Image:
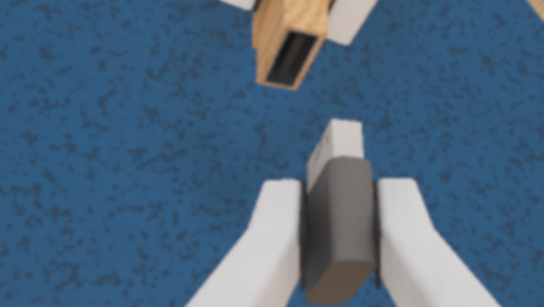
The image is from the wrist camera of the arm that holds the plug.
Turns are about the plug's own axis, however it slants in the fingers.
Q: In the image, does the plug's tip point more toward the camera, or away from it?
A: Away

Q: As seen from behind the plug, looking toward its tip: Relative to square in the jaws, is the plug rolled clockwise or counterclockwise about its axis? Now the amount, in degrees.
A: Clockwise, 17°
